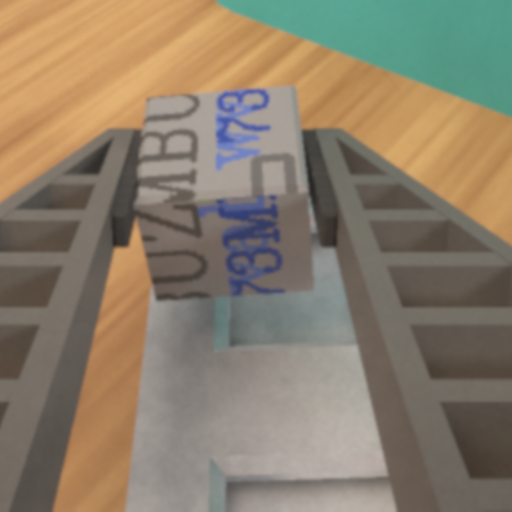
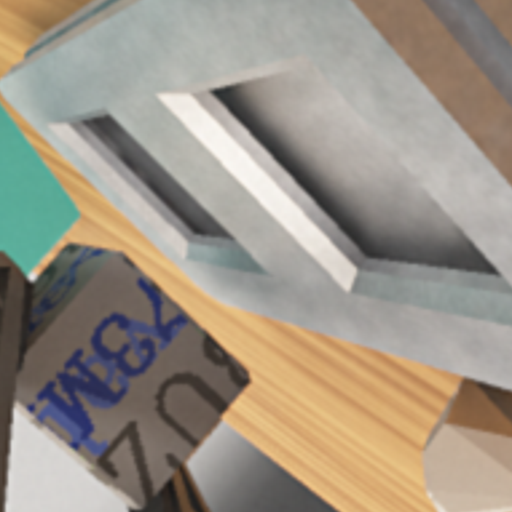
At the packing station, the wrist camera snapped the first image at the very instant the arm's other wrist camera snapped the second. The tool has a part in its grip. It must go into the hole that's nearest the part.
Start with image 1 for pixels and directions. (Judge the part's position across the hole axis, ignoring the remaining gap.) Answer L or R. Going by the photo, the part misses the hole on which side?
L

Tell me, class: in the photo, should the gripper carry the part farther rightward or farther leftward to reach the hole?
It should carry it farther rightward.

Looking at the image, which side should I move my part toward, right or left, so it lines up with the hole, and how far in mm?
Right, 10.4 mm
